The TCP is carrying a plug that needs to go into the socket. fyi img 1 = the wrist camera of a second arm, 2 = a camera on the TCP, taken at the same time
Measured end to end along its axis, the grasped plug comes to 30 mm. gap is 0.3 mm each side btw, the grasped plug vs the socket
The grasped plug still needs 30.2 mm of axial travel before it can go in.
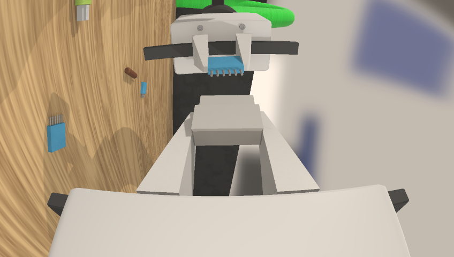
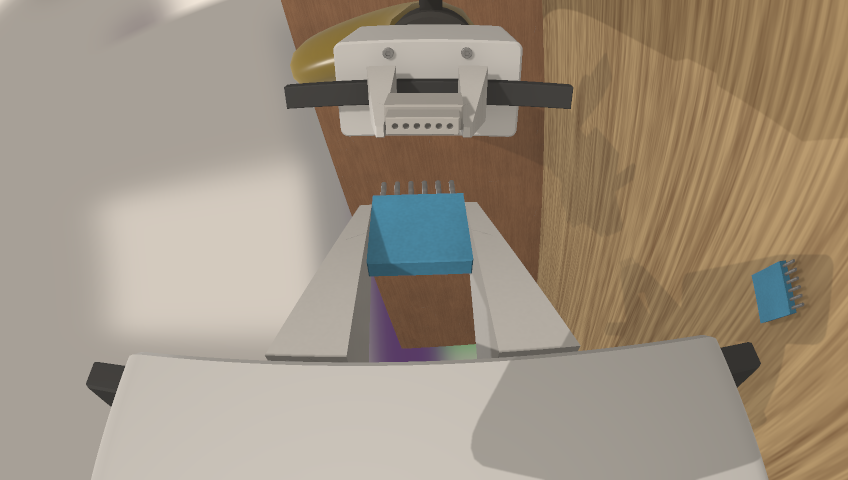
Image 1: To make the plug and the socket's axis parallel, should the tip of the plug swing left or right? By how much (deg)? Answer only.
Left, 4°

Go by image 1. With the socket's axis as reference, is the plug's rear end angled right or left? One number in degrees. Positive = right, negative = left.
-4

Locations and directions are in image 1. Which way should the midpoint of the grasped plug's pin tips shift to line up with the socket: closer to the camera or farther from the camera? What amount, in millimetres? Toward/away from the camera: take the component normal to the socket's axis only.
Closer, 4 mm

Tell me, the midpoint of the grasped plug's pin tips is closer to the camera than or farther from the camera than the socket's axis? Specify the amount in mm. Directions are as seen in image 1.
Farther, 4 mm

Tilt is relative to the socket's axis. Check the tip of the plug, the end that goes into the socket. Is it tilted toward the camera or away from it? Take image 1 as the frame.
Toward the camera

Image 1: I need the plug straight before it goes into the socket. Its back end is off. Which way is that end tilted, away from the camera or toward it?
Away from the camera.
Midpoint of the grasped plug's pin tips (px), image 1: [226, 75]
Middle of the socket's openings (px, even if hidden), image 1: [226, 100]
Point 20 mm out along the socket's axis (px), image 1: [226, 77]
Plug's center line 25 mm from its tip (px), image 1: [224, 61]
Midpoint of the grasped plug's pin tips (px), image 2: [417, 182]
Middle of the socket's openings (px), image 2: [422, 126]
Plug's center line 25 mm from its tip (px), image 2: [419, 252]
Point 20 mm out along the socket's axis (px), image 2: [419, 151]
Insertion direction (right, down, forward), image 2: [0.04, -0.59, 0.81]
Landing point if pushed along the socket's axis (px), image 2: [422, 138]
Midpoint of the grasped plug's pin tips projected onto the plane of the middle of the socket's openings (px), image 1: [227, 107]

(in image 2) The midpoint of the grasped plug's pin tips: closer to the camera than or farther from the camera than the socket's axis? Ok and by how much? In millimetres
Farther, 4 mm
